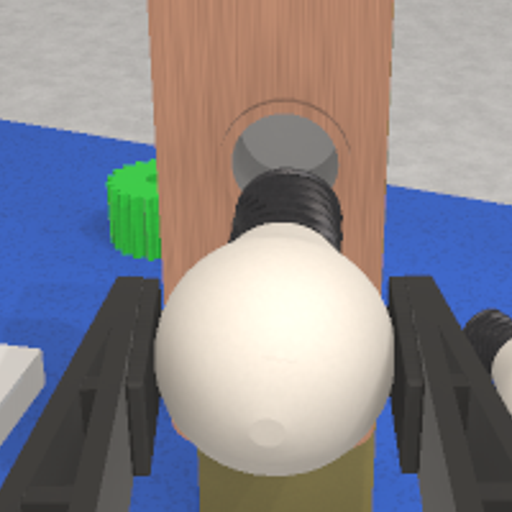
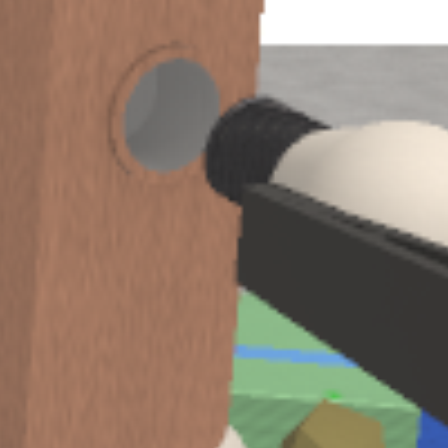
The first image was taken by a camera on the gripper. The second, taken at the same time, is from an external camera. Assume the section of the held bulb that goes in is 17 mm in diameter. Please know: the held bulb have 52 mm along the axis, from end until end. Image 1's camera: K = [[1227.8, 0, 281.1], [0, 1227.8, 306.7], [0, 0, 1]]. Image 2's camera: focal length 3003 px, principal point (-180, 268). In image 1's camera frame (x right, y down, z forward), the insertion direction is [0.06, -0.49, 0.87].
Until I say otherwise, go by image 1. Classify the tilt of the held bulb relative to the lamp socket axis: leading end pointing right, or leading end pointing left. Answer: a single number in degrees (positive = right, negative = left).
-0.9
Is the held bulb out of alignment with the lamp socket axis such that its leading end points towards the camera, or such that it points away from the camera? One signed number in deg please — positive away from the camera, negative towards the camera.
-5.1
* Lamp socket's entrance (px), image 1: (285, 164)
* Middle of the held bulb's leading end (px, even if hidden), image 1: (288, 213)
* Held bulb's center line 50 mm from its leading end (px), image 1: (268, 422)
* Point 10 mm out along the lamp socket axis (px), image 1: (281, 188)
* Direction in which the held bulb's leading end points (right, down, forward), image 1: [0.05, -0.57, 0.82]
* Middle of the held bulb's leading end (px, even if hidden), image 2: (247, 146)
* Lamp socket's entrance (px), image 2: (171, 115)
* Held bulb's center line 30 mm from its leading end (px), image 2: (371, 216)
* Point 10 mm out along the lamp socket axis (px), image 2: (209, 131)
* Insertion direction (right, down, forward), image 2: [-0.47, -0.28, 0.84]
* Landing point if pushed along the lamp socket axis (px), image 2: (180, 118)
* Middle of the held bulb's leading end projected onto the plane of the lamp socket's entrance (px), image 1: (294, 168)
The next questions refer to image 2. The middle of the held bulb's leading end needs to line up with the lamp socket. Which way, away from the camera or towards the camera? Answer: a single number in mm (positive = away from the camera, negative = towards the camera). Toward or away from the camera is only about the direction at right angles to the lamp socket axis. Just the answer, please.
-2
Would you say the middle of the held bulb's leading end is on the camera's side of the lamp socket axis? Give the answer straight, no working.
No
